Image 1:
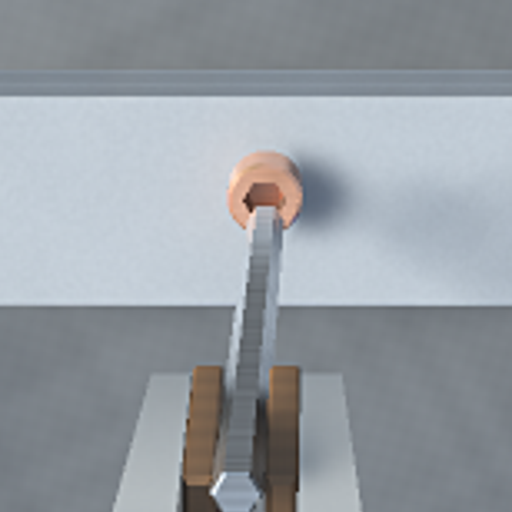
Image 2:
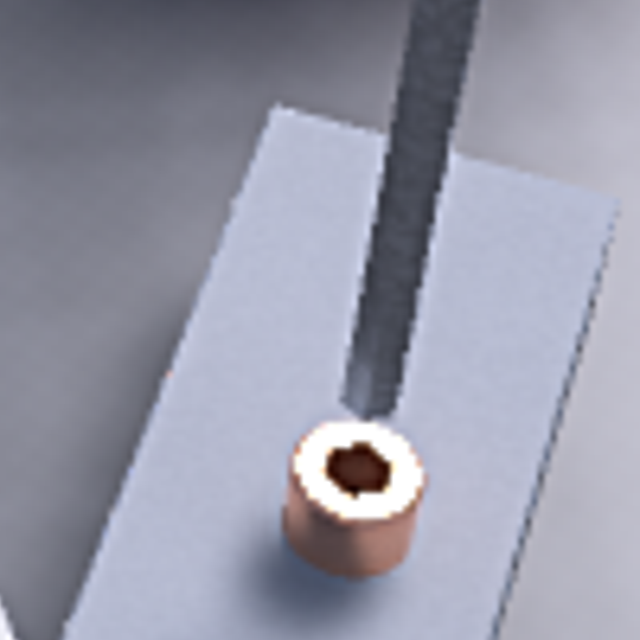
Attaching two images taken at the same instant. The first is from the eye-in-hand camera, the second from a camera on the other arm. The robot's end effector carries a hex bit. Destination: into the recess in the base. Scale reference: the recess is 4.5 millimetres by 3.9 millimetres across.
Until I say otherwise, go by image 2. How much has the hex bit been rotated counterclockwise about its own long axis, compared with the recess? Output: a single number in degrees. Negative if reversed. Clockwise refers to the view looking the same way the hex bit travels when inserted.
0
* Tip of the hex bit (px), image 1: (265, 220)
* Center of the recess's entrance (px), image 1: (264, 200)
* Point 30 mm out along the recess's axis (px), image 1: (254, 299)
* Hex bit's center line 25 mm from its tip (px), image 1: (256, 306)
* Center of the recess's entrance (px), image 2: (358, 469)
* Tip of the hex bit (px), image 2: (370, 400)
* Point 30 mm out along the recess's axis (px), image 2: (426, 112)
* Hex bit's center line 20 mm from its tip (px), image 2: (417, 160)
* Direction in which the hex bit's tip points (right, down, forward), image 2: [0.05, 0.72, 0.69]
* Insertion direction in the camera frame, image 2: [0.06, 0.72, 0.69]
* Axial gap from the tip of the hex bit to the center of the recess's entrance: 6.6 mm
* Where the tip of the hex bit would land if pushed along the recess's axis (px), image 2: (356, 473)
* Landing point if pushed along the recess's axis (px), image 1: (267, 200)
